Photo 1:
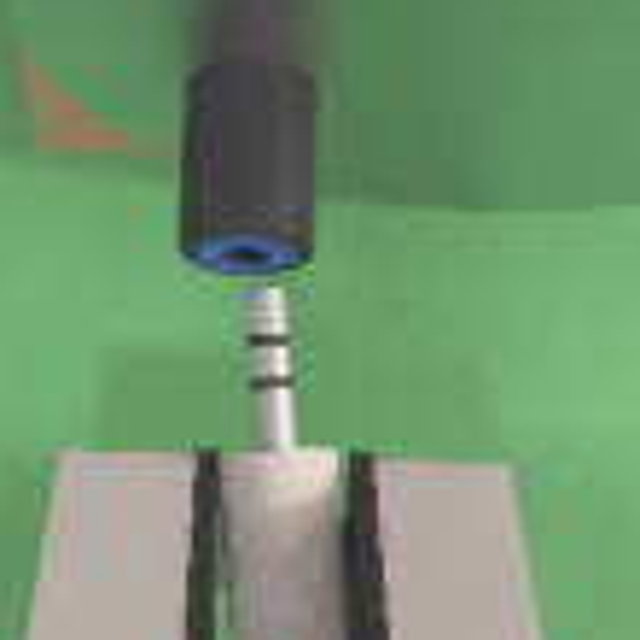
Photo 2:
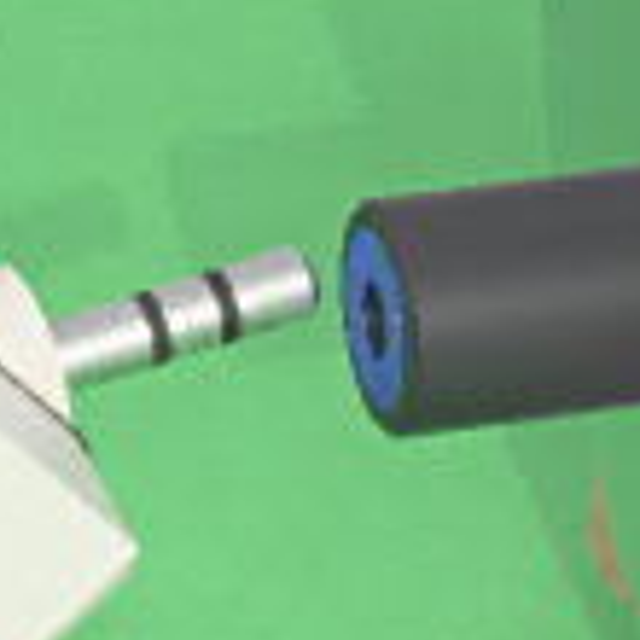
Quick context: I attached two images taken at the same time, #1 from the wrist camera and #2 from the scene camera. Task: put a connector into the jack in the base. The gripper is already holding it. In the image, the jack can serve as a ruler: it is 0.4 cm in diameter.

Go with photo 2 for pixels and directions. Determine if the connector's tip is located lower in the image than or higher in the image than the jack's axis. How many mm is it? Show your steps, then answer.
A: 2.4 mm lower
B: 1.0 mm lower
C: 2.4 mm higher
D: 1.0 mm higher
Tip at (308, 278), jack at (374, 319)
Gap along the axis ≈ 3.8 mm
Pushed straight in, it lands at (385, 268)
Its miss has a component of 49.4 px toward the top of the picture
Scale that way ≈ 21.0 px/mm
Offset = 49.4 / 21.0 = 2.4 mm
=> C

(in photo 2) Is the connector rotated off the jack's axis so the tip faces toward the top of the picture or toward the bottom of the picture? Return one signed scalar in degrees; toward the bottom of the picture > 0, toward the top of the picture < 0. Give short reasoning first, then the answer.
Tip at (308, 278)
10 mm back along its center line: (112, 340)
If it were straight, that would be at (103, 304)
The difference has a component of 37.1 px toward the bottom of the picture
At about 21.52 px/mm, that's 37.1 / 21.52 = 1.7 mm
Its back end leans asin(1.7 / 10) = 10° that way, so its tip points toward the top of the picture
=> -10

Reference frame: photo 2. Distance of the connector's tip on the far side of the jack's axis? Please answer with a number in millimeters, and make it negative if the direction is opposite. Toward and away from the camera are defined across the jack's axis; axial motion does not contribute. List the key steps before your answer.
Photo 2: tip at (308, 278), jack at (374, 319)
Photo 1: tip at (263, 286), jack at (246, 255)
Let g be the gap along the axis, d the offset away from photo 2's camera, and s the offset downward in photo 2
s ≈ -2.4 mm
In photo 2 it looks 2.8 mm out along the axis: 0.96 g + 0.28 d = 2.8
In photo 1 it looks 1.5 mm across the axis (right is positive): -0.89 d + 0.46 s = 1.5
Solving: g = 3.8 mm, d = -2.9 mm
=> -2.9
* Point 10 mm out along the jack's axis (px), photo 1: (242, 370)
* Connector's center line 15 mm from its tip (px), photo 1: (277, 469)
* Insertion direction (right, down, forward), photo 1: [0.03, -0.96, 0.27]
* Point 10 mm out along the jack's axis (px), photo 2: (173, 346)
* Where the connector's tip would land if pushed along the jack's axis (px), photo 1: (264, 241)
